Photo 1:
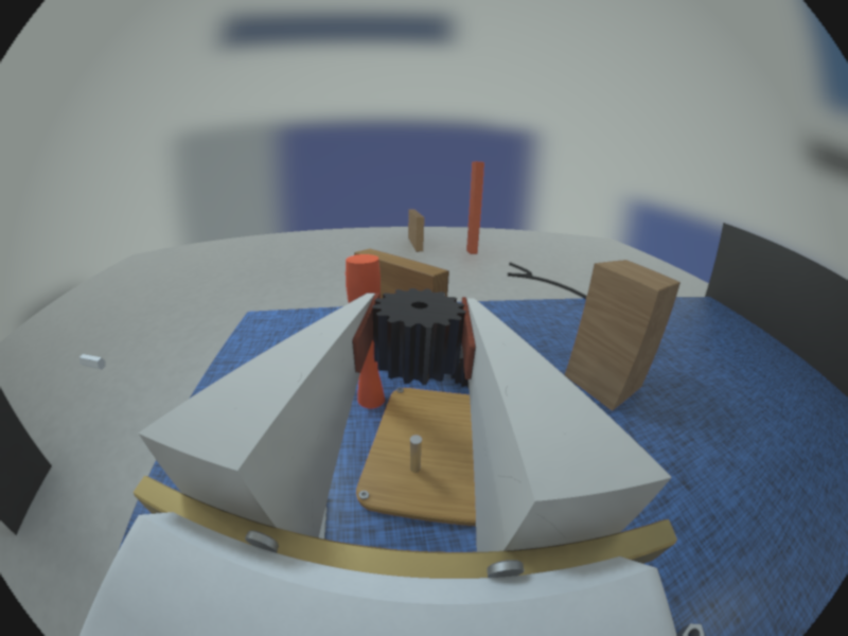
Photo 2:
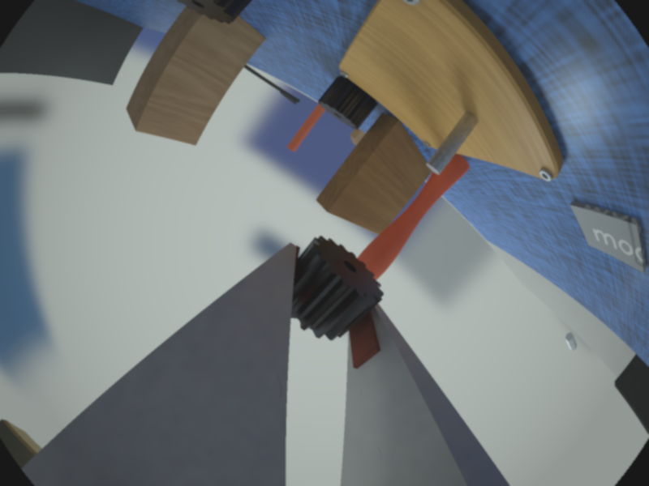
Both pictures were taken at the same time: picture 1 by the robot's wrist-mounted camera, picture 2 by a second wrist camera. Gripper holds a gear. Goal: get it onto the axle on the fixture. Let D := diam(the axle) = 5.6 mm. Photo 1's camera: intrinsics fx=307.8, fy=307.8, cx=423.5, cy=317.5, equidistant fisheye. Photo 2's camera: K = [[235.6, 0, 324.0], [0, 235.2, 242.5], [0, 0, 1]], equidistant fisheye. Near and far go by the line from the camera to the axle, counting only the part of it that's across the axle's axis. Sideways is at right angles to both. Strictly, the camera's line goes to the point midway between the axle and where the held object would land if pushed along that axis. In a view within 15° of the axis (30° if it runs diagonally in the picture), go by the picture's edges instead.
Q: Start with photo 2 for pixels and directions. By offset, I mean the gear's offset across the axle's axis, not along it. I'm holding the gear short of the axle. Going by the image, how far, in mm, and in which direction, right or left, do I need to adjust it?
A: 0.7 mm, right
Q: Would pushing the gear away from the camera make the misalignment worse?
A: Yes
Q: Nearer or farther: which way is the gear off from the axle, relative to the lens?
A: Farther
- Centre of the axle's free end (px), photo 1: [415, 439]
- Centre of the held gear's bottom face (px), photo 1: [416, 358]
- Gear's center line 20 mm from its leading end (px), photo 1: [419, 313]
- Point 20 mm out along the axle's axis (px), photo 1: [416, 409]
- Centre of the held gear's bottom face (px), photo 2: [350, 266]
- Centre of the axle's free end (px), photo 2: [432, 169]
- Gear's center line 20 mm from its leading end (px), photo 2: [318, 301]
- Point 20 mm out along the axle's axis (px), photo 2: [396, 215]
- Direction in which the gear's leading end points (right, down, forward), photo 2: [0.60, -0.73, -0.31]
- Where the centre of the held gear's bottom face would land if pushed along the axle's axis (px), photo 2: [430, 169]
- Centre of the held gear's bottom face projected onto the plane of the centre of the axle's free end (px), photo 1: [415, 434]
